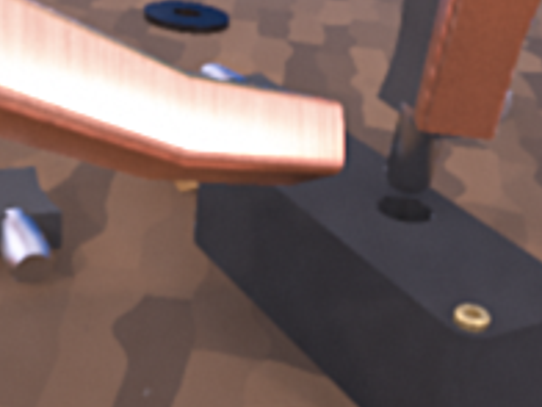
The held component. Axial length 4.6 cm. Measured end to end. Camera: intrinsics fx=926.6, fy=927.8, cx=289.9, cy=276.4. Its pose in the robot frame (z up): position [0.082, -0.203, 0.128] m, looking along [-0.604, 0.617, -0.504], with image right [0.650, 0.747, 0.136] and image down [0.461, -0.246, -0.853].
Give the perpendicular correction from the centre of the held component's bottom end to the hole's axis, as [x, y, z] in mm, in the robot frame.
[3.7, -3.2, 0.0]
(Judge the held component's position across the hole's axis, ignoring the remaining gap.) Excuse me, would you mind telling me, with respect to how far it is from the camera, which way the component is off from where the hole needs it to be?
Too far from the camera
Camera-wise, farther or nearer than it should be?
Farther
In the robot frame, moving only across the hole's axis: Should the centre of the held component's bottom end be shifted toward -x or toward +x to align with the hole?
+x
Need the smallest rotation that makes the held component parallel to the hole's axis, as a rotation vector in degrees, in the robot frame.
[1, -2, 0]
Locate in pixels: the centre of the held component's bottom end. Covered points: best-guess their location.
[406, 185]
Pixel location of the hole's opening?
[404, 209]
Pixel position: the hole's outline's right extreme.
[432, 215]
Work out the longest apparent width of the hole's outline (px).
56
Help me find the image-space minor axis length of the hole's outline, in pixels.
24
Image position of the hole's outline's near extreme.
[402, 221]
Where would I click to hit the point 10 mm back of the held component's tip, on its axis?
[416, 147]
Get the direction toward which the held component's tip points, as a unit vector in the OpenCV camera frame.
[-0.17, 0.84, 0.52]
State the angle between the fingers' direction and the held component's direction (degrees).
3
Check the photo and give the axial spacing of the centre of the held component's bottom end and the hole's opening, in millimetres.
4.0
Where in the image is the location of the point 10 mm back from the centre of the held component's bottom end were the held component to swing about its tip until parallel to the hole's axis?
[414, 146]
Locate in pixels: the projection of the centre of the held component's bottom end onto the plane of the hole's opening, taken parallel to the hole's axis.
[402, 200]
